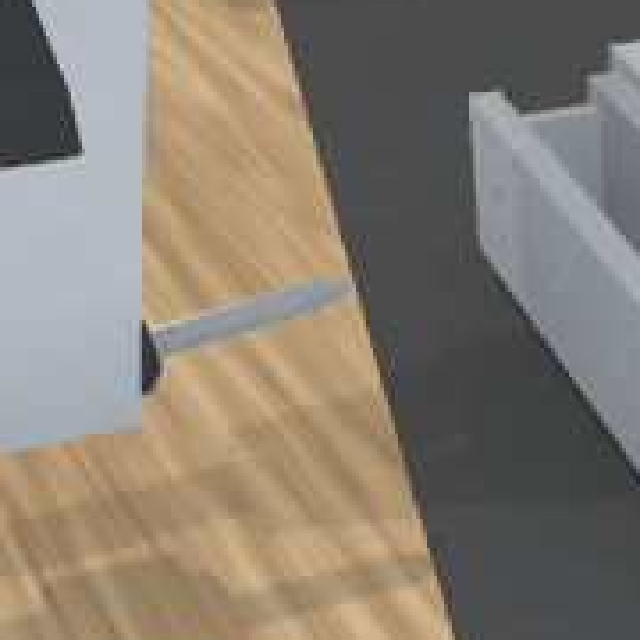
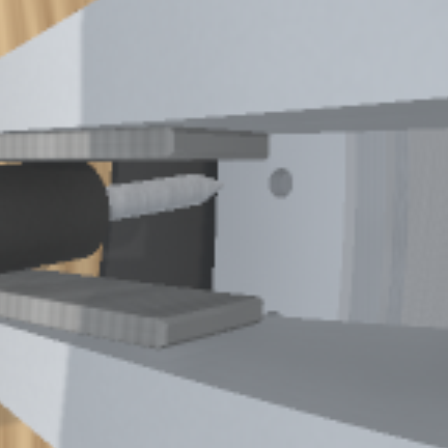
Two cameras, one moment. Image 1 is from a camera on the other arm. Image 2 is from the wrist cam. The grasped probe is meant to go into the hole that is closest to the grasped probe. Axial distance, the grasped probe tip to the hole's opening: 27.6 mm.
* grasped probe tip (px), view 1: [355, 282]
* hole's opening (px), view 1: [555, 278]
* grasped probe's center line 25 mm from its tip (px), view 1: [166, 338]
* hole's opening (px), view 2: [280, 183]
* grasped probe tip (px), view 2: [222, 184]
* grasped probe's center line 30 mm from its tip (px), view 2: [67, 209]
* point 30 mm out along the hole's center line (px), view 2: [180, 184]
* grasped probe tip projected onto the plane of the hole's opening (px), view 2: [308, 183]
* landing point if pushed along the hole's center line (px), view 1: [554, 243]
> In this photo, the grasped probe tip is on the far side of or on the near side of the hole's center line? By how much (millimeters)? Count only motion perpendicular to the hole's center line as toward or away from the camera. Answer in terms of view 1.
near side, 2.8 mm
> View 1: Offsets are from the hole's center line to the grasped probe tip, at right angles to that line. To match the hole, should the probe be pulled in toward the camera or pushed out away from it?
Pushed out
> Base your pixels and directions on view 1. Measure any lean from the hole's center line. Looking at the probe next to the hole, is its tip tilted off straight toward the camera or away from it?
Its tip is tilted off away from the camera.
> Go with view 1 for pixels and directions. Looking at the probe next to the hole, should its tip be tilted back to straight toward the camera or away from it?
Its tip should be tilted back toward the camera.
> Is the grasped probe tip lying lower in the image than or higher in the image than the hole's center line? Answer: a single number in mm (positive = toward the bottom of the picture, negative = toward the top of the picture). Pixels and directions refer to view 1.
-4.7
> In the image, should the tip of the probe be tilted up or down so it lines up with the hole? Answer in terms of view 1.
down
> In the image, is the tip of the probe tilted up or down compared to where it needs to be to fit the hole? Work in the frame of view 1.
up
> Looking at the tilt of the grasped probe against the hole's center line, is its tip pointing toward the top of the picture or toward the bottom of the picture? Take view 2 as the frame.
up
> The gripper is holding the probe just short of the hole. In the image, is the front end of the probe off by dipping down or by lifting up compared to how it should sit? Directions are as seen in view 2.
up
